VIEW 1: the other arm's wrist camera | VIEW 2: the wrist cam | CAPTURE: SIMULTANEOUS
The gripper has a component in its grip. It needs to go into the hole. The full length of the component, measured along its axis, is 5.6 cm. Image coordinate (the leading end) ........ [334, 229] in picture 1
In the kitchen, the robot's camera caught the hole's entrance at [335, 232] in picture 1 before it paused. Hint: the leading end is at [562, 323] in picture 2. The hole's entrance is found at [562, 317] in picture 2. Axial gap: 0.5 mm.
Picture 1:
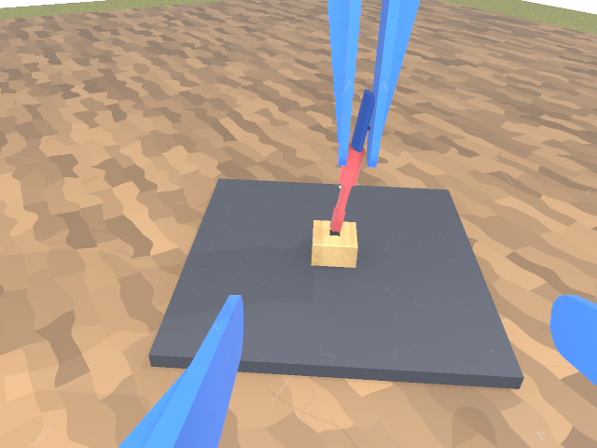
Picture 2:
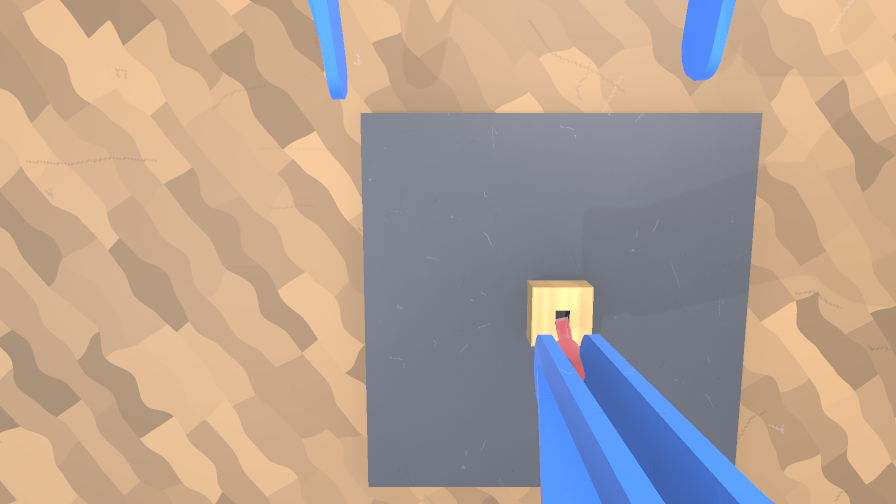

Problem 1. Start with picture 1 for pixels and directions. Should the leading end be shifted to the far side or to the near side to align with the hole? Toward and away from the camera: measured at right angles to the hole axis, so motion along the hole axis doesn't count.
near side
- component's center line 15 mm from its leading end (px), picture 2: [565, 342]
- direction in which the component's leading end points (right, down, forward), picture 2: [0.15, -0.21, 0.97]
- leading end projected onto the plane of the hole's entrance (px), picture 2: [562, 322]
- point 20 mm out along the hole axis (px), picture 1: [338, 189]
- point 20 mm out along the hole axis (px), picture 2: [578, 337]

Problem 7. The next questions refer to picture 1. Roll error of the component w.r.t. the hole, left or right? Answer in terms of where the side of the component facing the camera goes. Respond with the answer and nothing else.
right

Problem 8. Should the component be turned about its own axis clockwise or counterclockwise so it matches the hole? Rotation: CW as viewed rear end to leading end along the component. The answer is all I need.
clockwise

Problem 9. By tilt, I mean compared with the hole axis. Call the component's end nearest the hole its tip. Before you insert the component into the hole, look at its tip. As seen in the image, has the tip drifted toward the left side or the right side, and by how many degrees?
The left side, 8.6 degrees

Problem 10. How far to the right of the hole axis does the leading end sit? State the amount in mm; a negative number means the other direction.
-0.1

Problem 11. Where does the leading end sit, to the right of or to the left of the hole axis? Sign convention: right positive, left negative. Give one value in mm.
-0.1
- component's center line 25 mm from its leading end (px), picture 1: [349, 173]
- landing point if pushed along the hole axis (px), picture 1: [334, 230]

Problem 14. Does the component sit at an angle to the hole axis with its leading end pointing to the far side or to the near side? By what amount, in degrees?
4.6 degrees to the near side

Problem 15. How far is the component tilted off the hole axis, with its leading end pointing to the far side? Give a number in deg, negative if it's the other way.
-4.6
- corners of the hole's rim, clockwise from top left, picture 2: [555, 310], [569, 310], [569, 324], [555, 324]

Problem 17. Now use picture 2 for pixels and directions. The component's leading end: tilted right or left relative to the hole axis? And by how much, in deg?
8.8 degrees right

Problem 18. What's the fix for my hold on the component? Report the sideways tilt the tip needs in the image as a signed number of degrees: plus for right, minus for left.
-8.8°
